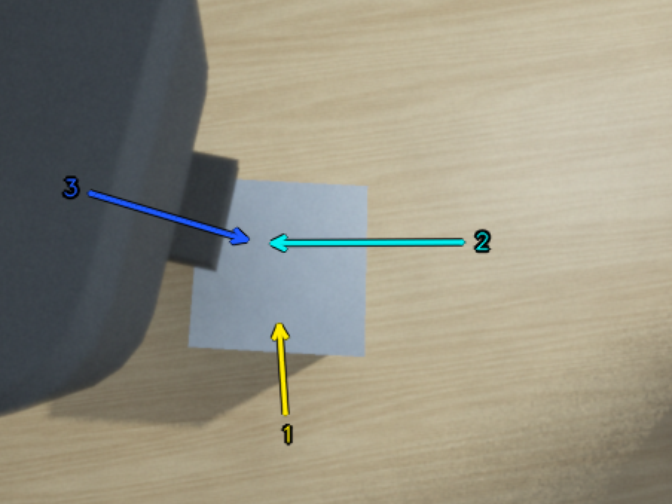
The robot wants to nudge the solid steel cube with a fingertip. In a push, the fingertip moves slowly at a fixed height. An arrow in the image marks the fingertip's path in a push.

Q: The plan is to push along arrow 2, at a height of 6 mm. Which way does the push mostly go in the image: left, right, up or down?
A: left

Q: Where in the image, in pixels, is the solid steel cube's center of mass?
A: (276, 273)

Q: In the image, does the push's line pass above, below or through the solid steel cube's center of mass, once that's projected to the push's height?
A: Above it

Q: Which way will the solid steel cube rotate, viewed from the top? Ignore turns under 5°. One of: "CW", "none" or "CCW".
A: CCW
